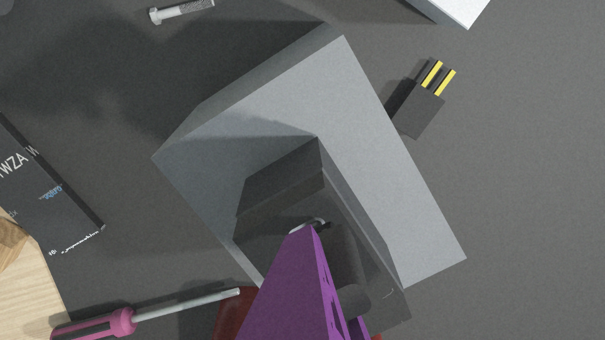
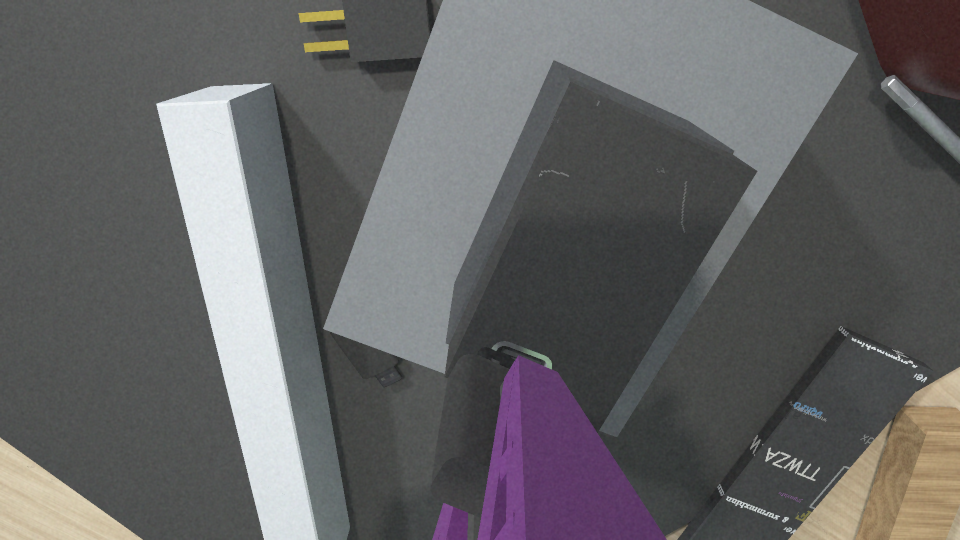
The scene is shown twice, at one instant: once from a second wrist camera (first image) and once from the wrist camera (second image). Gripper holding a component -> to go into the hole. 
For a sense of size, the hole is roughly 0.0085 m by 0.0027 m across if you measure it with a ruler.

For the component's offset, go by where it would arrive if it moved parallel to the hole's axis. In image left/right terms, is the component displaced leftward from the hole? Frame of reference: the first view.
No

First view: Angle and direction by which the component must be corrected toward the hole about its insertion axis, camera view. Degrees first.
3.5° counterclockwise

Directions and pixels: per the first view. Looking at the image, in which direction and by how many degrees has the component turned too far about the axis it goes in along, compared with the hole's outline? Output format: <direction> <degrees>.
clockwise 3.5

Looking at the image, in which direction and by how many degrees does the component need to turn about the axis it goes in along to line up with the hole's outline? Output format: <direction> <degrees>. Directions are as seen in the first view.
counterclockwise 3.5

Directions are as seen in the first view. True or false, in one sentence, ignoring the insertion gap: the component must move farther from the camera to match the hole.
True, it must move farther from the camera.

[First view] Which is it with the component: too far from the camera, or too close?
Too close to the camera, 1.3 mm.
